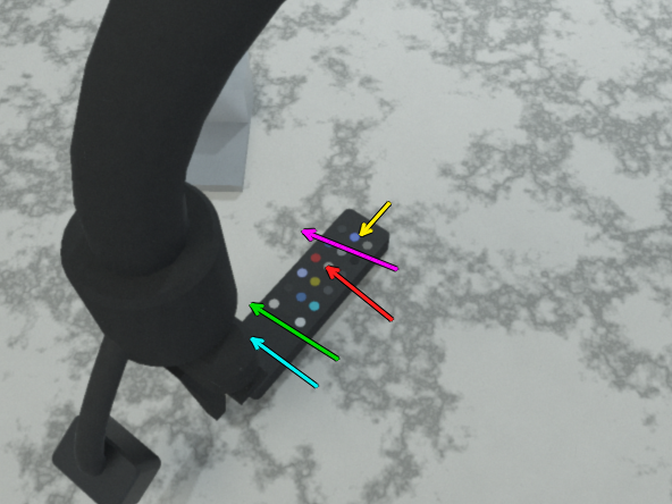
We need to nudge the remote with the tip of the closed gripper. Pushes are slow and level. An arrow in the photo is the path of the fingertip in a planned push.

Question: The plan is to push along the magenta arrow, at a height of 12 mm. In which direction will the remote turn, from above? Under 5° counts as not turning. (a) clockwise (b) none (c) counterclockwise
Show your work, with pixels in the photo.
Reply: The push goes from (396, 268) to (304, 231).
In the photo, it goes mostly left.
The center of mass is at (305, 298).
The push's line passes above the center of mass.
Pushing left, above the center of mass, turns it counterclockwise.
Answer: c
